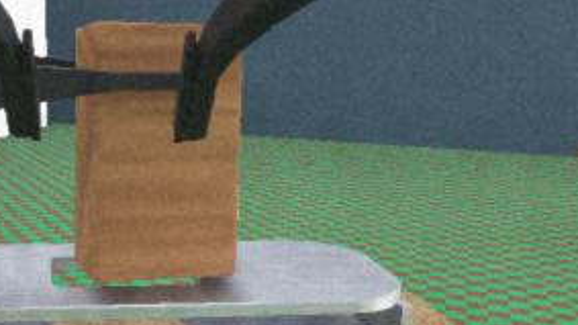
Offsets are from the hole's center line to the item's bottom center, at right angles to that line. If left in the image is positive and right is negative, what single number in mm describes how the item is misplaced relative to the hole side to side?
-8.3 mm

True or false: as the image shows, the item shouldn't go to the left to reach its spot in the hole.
False

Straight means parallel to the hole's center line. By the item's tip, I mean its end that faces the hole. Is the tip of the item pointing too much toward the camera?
Yes

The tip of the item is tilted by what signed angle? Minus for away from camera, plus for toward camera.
+5°
